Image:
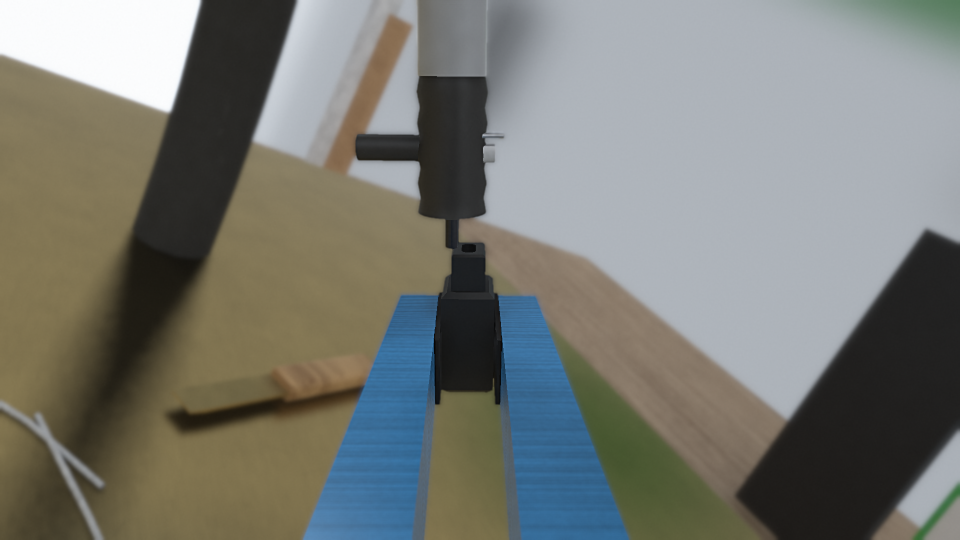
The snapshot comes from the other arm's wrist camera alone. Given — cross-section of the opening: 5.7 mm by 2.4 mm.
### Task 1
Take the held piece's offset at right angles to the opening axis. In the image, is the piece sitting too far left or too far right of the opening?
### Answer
Left
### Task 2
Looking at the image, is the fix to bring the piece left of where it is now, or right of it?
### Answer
The fix is to bring it right.
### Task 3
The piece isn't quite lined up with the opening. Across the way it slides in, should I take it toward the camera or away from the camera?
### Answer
away
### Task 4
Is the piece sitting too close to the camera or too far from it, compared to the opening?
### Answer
Too close
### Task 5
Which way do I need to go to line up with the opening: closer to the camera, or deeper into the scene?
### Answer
Deeper into the scene.
